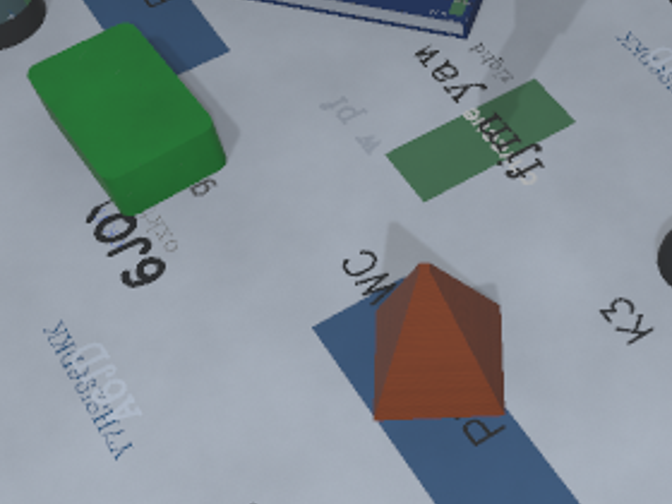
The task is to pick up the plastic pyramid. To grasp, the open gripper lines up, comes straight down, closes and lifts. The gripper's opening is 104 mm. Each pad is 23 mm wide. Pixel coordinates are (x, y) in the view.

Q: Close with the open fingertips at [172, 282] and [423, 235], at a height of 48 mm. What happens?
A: The fingers miss it, and close on air.
